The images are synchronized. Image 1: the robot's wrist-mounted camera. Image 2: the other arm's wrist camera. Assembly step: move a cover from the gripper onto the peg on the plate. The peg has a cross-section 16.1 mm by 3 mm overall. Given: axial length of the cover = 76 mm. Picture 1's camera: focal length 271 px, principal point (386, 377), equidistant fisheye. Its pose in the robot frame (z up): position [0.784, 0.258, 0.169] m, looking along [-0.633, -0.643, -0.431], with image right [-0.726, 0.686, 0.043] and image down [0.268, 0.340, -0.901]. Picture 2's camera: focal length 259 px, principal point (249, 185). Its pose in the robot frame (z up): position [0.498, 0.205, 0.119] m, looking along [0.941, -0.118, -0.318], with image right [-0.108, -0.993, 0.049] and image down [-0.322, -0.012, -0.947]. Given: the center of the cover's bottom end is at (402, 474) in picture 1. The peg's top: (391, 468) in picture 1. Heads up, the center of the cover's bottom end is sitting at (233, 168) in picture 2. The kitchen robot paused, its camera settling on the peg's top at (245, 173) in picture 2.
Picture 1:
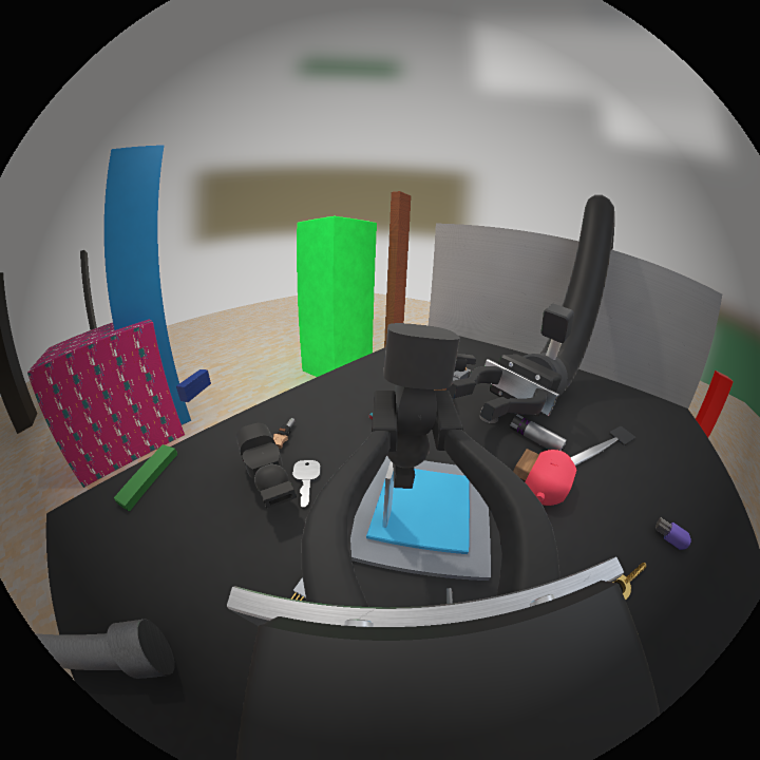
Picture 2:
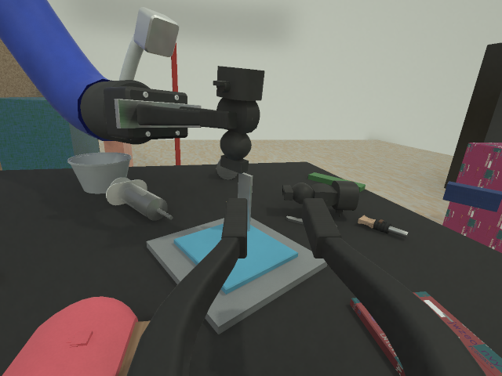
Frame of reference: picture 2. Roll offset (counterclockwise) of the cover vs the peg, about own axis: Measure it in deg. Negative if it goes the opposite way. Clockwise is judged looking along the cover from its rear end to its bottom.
12
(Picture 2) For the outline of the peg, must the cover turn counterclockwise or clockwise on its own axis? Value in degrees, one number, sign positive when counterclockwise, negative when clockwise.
-12
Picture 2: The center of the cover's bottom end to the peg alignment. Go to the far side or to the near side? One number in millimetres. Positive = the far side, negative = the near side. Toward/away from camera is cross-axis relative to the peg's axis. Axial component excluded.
-0.8
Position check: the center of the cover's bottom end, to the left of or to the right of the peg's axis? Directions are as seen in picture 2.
Left
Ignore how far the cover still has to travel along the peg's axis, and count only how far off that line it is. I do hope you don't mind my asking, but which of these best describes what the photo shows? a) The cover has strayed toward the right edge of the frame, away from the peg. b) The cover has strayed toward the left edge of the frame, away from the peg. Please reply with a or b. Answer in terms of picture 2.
b
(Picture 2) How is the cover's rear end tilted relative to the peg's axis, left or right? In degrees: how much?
2° right
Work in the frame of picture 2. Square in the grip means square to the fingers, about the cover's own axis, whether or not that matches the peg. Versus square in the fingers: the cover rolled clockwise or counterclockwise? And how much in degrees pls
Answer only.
0°
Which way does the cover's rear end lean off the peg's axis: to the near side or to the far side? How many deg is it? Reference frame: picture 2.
6° to the near side
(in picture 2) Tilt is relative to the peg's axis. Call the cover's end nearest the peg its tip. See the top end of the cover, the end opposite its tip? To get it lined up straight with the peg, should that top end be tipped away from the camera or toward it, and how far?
Away from the camera, 6 degrees.
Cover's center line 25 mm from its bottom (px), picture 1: (408, 435)
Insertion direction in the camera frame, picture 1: [-0.04, 0.90, 0.43]
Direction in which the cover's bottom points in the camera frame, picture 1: [-0.09, 0.93, 0.34]
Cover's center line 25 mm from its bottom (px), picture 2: (236, 138)
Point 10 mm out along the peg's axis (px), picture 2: (246, 162)
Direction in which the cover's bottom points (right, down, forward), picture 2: [-0.09, 0.91, 0.41]
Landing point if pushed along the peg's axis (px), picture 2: (233, 173)
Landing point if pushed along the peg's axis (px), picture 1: (401, 479)
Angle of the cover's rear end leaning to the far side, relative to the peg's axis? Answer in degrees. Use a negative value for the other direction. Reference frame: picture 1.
6
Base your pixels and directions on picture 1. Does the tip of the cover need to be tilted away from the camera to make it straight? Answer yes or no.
yes
